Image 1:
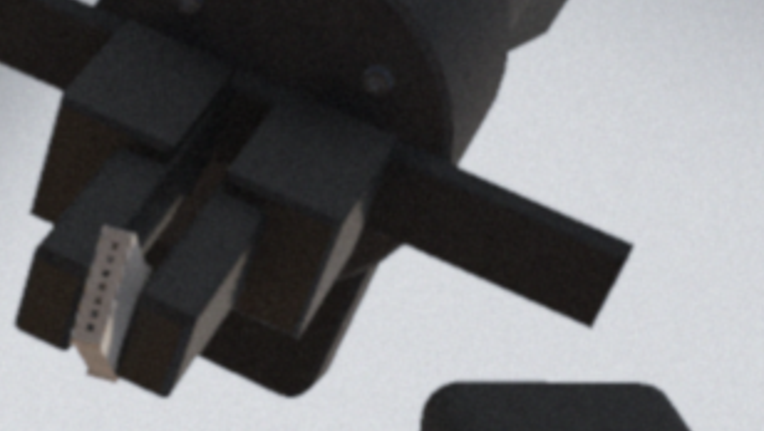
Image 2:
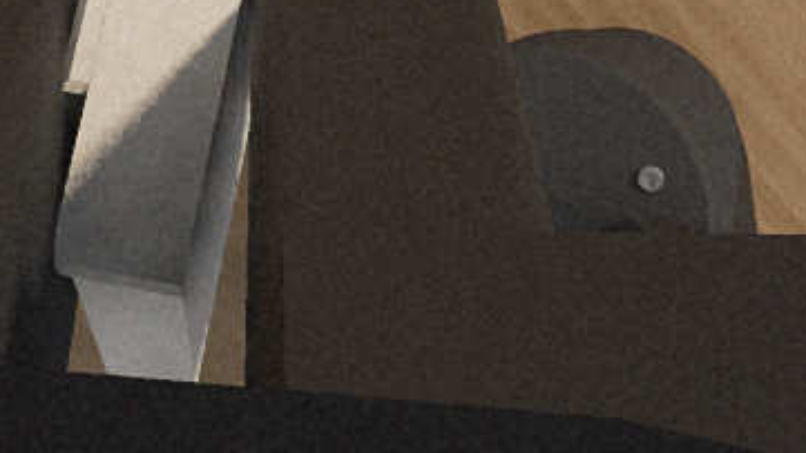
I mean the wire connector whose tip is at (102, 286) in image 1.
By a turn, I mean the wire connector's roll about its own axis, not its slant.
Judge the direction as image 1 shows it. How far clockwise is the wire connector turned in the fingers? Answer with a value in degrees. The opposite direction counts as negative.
-10.2
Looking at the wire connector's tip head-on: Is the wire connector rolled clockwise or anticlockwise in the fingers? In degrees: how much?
Anticlockwise, 10.2°
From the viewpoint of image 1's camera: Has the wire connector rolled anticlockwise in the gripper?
Yes
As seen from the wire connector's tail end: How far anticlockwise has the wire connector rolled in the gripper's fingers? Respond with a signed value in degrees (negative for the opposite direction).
-10.2
